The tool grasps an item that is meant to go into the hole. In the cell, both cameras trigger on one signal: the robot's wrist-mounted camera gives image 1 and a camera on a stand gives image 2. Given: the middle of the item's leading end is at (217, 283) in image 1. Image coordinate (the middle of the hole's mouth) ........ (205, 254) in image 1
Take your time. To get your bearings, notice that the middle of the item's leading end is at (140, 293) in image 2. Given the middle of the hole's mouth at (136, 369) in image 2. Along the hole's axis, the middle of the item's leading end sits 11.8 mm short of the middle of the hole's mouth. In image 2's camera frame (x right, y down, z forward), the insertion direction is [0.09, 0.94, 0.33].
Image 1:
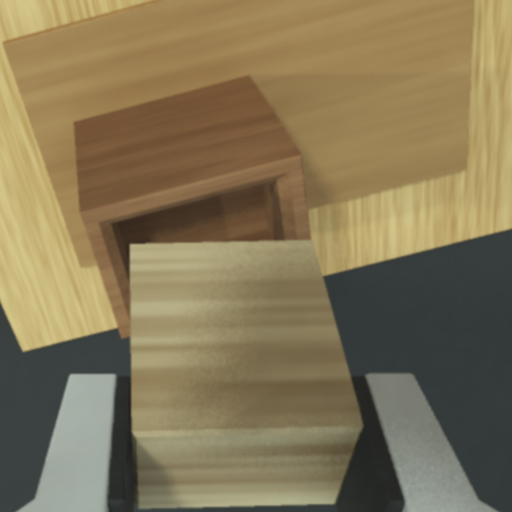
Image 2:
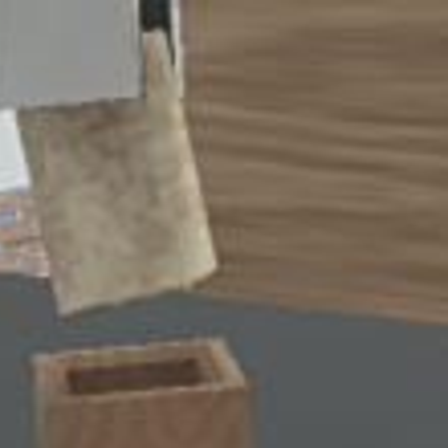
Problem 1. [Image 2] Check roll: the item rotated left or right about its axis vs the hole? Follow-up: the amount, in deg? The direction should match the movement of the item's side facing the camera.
12° left

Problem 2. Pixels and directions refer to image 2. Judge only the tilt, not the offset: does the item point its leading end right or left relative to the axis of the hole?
Right

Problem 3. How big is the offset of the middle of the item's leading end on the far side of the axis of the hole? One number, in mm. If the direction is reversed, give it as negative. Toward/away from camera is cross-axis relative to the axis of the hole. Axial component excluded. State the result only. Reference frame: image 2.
-0.3

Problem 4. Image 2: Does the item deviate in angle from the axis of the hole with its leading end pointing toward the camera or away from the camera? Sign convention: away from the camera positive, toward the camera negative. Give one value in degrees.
-6

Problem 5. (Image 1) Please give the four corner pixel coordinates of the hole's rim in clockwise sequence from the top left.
(111, 228), (279, 185), (292, 278), (138, 316)

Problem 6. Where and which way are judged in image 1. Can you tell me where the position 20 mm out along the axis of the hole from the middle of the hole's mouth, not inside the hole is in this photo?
(225, 317)

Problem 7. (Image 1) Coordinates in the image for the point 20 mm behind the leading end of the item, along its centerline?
(228, 371)

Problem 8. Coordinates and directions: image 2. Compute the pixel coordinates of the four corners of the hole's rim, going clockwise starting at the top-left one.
(62, 357), (196, 345), (213, 381), (72, 394)

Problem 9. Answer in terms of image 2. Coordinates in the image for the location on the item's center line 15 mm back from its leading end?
(118, 197)

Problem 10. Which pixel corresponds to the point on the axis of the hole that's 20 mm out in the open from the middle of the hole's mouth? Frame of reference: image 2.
(127, 241)

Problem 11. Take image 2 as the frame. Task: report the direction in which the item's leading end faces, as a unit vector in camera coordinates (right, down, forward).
[0.24, 0.95, 0.20]

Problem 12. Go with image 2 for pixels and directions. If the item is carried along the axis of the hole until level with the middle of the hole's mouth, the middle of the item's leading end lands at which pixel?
(145, 369)

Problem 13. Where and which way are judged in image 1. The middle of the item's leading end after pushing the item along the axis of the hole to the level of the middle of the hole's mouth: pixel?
(205, 247)
